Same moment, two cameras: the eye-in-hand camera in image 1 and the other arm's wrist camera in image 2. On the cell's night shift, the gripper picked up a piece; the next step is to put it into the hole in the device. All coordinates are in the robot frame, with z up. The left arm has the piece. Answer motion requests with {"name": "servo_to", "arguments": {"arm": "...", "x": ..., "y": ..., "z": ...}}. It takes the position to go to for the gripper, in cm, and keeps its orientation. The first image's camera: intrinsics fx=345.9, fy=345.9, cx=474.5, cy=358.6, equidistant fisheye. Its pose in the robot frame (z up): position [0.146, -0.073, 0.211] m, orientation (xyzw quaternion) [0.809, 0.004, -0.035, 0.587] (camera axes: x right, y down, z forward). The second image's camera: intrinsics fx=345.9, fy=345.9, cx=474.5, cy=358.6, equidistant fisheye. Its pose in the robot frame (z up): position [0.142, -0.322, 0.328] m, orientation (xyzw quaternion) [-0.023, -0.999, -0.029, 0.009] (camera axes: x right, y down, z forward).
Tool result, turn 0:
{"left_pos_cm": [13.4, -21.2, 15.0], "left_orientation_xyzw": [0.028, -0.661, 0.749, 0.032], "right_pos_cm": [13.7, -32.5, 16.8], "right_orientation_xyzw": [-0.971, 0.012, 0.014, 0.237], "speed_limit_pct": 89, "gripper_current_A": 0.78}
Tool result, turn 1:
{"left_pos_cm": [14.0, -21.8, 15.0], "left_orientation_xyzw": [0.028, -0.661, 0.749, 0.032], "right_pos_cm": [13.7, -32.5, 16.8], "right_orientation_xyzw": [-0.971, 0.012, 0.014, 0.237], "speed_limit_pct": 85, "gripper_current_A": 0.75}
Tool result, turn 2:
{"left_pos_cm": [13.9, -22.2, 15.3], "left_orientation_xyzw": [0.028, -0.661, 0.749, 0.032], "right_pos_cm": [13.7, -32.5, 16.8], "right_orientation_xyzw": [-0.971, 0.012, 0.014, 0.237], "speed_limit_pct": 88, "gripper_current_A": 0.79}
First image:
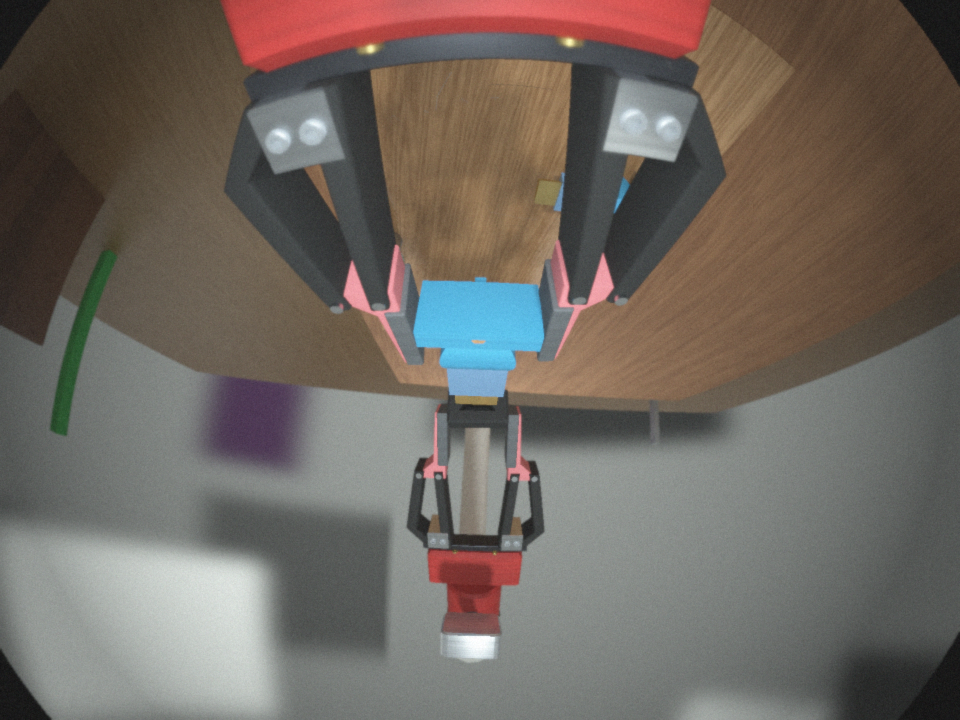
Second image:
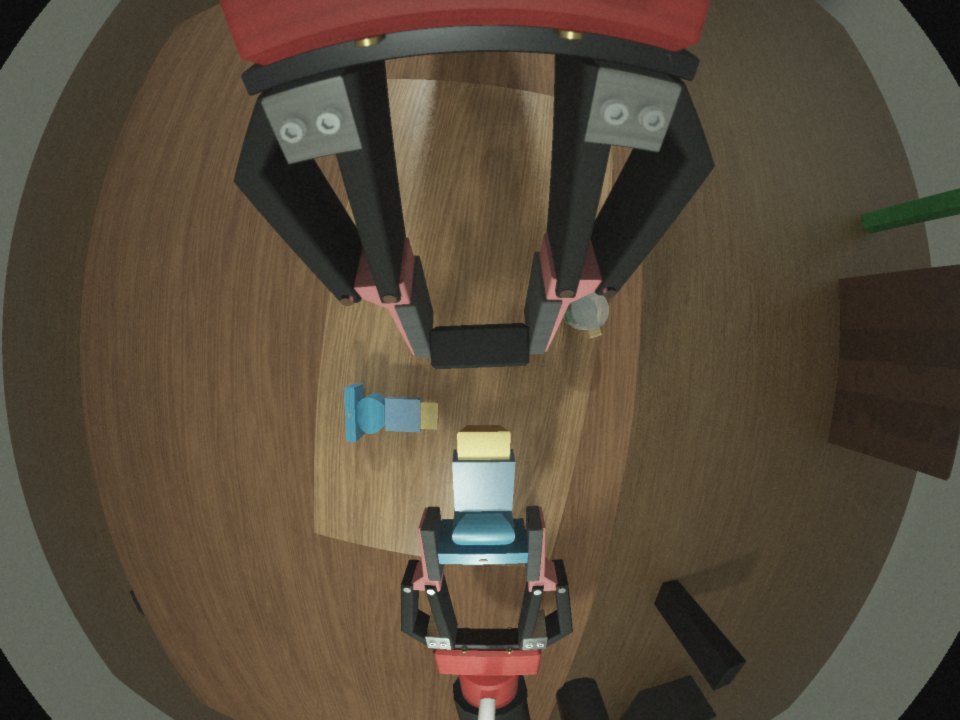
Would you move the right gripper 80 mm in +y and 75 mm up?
{"name": "servo_to", "arguments": {"arm": "right", "x": 13.7, "y": -24.5, "z": 24.3}}
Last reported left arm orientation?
[0.028, -0.661, 0.749, 0.032]
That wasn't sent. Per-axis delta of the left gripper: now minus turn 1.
[-0.1, -0.4, 0.3]
